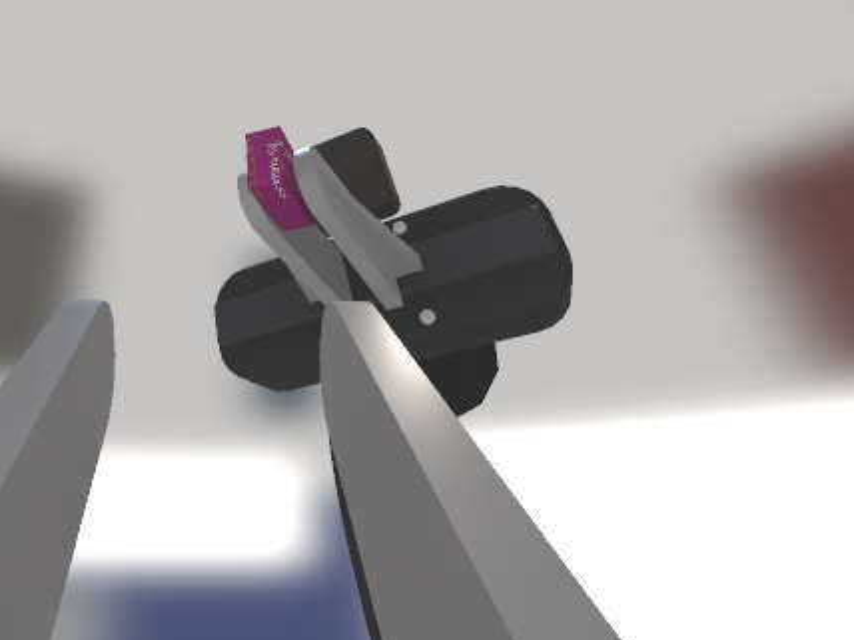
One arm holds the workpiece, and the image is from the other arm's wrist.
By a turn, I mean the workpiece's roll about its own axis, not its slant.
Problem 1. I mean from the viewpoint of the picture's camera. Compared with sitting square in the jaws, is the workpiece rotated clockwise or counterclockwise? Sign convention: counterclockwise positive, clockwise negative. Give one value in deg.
-7
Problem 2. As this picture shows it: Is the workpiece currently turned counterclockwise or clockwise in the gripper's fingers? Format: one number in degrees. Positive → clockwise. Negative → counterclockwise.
7
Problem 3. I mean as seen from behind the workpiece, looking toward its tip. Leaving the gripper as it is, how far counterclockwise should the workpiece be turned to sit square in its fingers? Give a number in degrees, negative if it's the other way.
-7
